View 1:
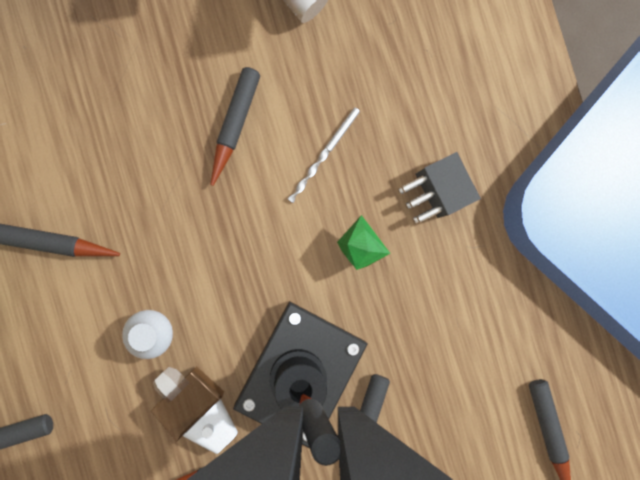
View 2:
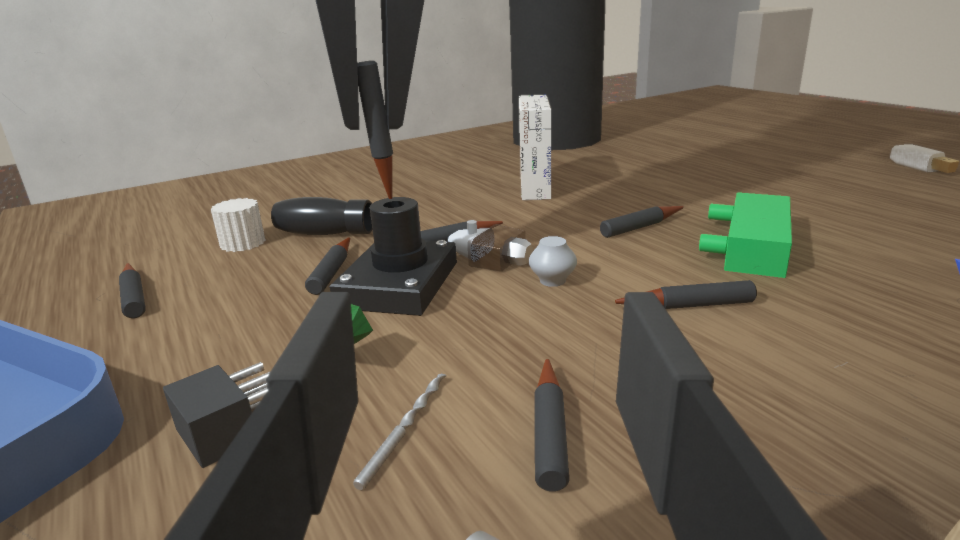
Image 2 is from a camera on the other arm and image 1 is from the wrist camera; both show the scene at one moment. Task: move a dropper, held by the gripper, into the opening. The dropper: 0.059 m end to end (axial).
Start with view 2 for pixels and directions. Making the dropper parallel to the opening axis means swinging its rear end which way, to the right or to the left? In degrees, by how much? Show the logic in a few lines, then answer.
Tip at (390, 198)
50 mm back along its center line: (369, 83)
If it were straight, that would be at (377, 83)
The difference has a component of 8.3 px to the left
At about 2.44 px/mm, that's 8.3 / 2.44 = 3.4 mm
Its rear end leans asin(3.4 / 50) = 4° that way, so its tip points to the right
Answer: 4° right
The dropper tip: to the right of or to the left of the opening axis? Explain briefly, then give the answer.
Tip at (390, 198), opening at (393, 204)
Gap along the axis ≈ 2.3 mm
Pushed straight in, it lands at (391, 203)
Its miss has a component of 2.3 px to the left
Scale that way ≈ 2.25 px/mm
Offset = 2.3 / 2.25 = 1.0 mm
Answer: Left
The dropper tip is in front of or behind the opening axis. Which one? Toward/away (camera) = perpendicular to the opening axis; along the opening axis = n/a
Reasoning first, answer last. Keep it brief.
View 2: tip at (390, 198), opening at (393, 204)
View 1: tip at (303, 396), opening at (300, 391)
Let g be the gap along the axis, d the offset away from view 2's camera, and s the offset to the right in view 2
s ≈ -1.0 mm
In view 2 it looks 2.7 mm out along the axis: 0.95 g + 0.31 d = 2.7
In view 1 it looks 2.2 mm out along the axis: 0.24 g + 0.93 d - 0.28 s = 2.2
Solving: g = 2.4 mm, d = 1.5 mm
Answer: Behind
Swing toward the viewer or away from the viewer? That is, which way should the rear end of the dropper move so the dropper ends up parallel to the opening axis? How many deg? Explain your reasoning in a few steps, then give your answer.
If it were straight, the dropper would be seen about 72° from end-on
It's seen about 73° from end-on
Its rear end leans 73 - 72 = 1° away from the viewer, so its tip points toward the viewer
Answer: 1° toward
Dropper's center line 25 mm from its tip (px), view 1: (311, 415)
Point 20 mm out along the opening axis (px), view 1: (303, 404)
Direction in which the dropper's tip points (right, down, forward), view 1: [-0.15, 0.02, 0.99]
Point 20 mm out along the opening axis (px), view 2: (388, 160)
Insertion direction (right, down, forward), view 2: [0.05, 0.91, 0.42]
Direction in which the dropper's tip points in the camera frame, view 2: [0.12, 0.90, 0.41]
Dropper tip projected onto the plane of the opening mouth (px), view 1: (303, 395)
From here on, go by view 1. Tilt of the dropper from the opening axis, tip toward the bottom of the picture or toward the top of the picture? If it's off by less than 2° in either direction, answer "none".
none
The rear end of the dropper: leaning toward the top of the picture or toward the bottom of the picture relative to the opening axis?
Down
